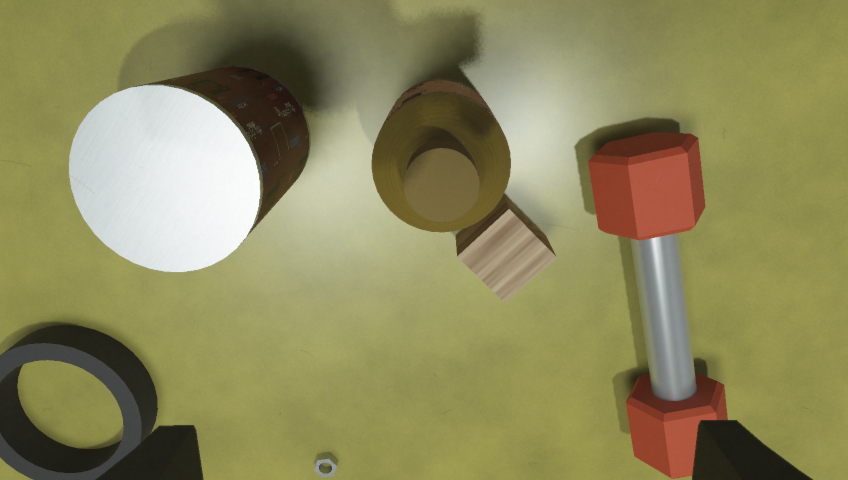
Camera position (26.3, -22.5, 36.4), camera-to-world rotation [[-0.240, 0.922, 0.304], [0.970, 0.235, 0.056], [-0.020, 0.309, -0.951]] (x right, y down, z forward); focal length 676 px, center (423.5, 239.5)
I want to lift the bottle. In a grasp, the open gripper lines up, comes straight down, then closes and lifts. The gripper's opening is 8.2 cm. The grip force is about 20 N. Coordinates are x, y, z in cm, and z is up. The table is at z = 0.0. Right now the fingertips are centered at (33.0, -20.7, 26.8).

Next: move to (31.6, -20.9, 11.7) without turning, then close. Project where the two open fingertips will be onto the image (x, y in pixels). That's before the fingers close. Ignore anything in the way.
(335, 178) and (555, 174)

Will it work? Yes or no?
Yes

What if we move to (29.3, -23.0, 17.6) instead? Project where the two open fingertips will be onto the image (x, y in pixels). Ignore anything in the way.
(246, 125) and (541, 119)

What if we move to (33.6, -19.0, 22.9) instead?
(329, 390) and (693, 386)
